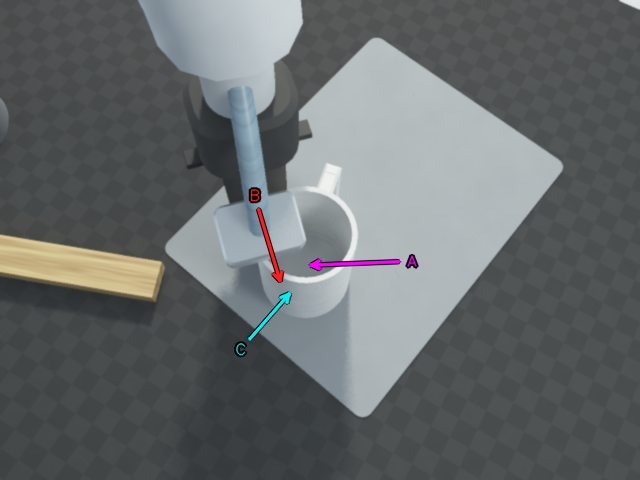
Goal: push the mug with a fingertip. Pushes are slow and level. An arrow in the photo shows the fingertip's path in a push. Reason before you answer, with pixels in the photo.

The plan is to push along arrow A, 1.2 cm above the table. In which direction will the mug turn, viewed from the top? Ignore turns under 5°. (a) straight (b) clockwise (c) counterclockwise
Center of mass: [308, 251]
Path: [398, 261] to [311, 265]
Looking along the push, its line passes 0.1 cm left of the center of mass.
That leaves almost no lever to turn it.
Answer: a
